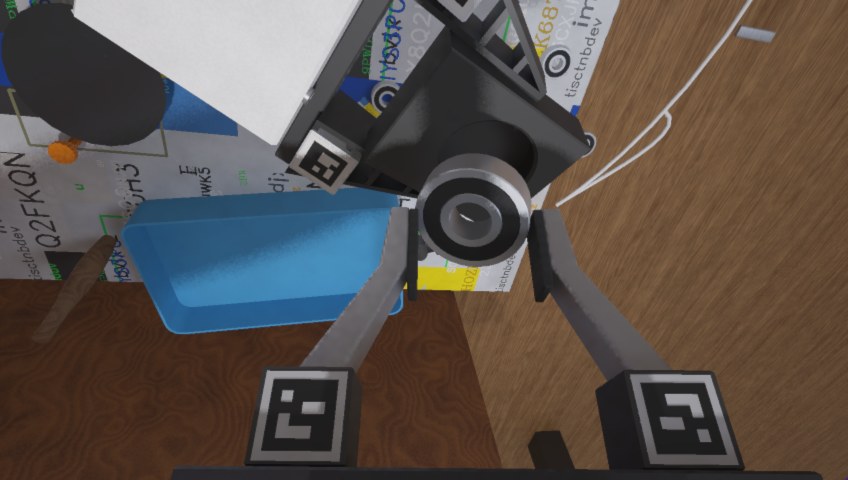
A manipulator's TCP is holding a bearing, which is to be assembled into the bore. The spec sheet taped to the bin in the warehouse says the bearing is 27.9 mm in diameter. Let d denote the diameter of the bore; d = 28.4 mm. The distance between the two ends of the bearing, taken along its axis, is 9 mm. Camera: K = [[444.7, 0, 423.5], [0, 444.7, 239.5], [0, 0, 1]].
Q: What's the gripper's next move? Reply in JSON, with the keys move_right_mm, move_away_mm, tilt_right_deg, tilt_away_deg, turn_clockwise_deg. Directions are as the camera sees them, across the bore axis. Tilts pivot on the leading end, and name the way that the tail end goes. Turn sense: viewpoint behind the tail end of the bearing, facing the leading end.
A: {"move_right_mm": 4.2, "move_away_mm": 4.9, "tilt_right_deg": 11, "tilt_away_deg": 15, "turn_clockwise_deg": 0}
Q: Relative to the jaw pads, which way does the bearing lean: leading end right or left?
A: right
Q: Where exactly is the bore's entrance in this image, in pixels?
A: (485, 164)
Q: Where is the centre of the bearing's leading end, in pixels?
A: (475, 204)
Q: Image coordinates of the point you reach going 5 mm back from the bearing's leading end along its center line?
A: (472, 214)
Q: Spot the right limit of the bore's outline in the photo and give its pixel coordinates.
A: (534, 157)
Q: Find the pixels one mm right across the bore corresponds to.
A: 3.4
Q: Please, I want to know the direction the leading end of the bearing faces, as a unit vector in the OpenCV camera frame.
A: [0.24, -0.56, 0.79]
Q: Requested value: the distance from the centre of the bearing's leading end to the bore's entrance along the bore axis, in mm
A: 21 mm
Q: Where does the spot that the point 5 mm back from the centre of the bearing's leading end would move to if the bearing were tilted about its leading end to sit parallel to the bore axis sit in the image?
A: (477, 217)
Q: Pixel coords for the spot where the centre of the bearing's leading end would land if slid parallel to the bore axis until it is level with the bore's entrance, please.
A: (469, 153)
